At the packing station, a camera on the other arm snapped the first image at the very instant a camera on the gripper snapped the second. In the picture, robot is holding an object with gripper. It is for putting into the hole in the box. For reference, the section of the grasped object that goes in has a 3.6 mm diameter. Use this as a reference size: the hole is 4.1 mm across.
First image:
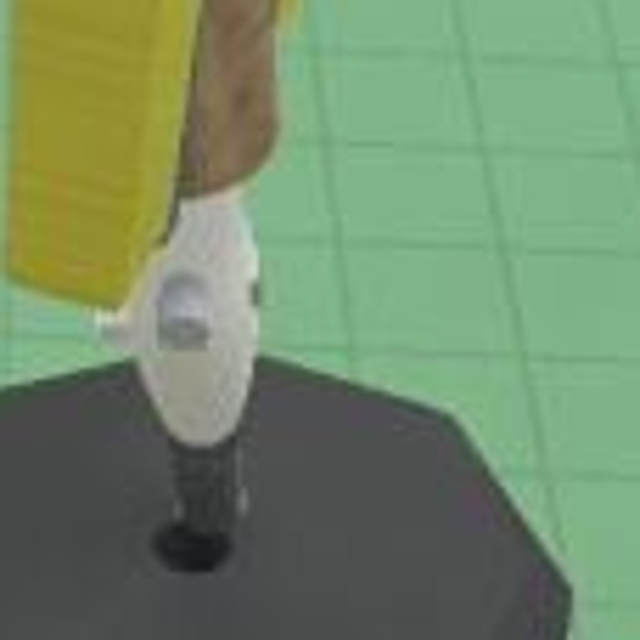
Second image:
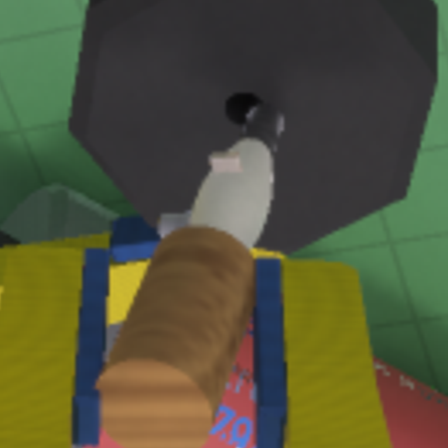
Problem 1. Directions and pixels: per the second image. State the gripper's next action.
Swing the object's back end 8° right and 3° away from the camera, pivoting on its leading end. Shift the object 2.3 mm left. Then push it straight in.
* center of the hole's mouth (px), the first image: [192, 545]
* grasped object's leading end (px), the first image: [210, 513]
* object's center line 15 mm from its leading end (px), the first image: [192, 312]
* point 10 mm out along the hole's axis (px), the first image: [199, 399]
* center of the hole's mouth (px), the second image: [244, 109]
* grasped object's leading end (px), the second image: [267, 116]
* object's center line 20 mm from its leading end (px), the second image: [223, 228]
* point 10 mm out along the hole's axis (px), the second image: [236, 169]
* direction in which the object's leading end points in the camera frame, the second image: [0.29, -0.42, 0.86]
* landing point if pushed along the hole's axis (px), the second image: [267, 114]
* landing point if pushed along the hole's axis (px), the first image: [210, 518]
